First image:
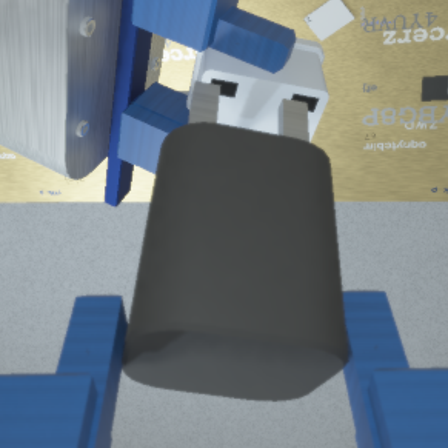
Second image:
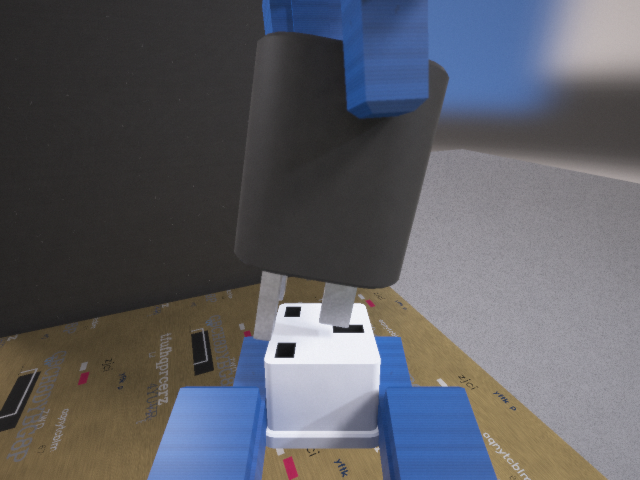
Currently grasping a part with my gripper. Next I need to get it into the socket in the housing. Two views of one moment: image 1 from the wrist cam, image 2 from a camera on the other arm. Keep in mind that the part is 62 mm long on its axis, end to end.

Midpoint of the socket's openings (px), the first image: (254, 123)
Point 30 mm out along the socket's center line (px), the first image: (259, 203)
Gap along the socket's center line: 6 mm
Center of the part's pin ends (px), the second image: (306, 318)
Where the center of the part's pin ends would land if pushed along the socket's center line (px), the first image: (240, 107)
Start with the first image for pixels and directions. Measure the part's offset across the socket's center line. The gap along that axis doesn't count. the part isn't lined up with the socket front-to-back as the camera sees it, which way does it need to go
back, away from the camera
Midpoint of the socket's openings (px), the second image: (322, 328)
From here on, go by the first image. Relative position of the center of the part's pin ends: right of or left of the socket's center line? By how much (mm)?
4 mm left
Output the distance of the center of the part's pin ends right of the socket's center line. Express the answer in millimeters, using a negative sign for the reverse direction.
-4
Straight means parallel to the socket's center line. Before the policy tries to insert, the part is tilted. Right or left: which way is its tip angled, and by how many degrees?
Right, 3 degrees
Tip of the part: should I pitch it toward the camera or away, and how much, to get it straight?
Away, 9°
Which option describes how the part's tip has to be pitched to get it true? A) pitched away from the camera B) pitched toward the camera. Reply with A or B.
A
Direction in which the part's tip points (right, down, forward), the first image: [0.07, -0.77, 0.64]
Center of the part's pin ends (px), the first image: (240, 120)
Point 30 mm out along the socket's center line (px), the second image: (322, 227)
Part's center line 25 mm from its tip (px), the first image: (236, 201)
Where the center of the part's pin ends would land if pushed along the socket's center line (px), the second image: (306, 337)
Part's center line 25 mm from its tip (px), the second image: (322, 230)
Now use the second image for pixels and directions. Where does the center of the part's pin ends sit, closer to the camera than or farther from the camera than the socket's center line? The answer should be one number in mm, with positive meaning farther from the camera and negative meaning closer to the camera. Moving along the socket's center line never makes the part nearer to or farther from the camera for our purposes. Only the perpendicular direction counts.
-5
